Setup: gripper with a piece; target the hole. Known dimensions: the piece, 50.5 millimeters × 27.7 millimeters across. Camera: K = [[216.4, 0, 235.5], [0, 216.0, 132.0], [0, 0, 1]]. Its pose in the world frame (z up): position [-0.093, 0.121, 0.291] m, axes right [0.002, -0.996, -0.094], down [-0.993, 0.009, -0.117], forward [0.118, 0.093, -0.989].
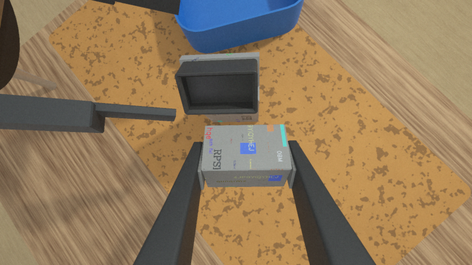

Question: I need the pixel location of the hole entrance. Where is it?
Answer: (218, 95)
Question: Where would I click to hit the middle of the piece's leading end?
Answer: (244, 136)
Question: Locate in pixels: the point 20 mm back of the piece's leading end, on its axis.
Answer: (245, 162)
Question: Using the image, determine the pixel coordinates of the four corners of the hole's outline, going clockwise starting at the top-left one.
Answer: (180, 78), (252, 76), (252, 110), (188, 111)
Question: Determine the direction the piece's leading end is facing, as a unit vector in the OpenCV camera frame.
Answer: [0.00, -0.83, 0.56]
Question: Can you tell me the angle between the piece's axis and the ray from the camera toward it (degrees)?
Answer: 57
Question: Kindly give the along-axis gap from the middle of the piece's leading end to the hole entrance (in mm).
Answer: 28.4
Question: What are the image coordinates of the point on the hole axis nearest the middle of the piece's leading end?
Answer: (212, 117)
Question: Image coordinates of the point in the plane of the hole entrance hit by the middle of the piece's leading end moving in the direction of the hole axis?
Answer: (246, 112)
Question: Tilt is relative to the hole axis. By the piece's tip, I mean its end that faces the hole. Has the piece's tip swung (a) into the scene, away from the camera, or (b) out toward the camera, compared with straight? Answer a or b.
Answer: b
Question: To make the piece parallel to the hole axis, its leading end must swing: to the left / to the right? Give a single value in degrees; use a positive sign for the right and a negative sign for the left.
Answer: 6
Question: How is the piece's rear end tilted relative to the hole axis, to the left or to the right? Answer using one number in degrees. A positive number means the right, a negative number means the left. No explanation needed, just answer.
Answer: 6
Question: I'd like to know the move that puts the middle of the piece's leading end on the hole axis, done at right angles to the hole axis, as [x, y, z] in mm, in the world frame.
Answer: [10.9, 20.2, 11.9]
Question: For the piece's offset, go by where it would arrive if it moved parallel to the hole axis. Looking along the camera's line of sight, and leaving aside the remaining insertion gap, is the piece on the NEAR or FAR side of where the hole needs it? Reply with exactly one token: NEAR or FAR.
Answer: FAR
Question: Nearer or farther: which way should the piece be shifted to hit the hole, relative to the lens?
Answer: Nearer
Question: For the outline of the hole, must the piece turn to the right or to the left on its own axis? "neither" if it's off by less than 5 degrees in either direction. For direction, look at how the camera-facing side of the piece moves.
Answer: neither
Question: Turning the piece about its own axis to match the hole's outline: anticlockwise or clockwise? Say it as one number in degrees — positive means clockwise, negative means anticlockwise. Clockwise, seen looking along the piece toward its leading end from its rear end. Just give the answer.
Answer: -3
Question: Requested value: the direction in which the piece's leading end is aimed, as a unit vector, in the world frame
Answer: [0.89, 0.05, -0.45]
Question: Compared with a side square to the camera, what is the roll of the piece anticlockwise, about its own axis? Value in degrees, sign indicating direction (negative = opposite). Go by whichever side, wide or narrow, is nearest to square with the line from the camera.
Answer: -1
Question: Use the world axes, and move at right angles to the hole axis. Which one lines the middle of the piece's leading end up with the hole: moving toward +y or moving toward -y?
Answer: +y
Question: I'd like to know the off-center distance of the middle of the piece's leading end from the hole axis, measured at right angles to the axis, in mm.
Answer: 25.9
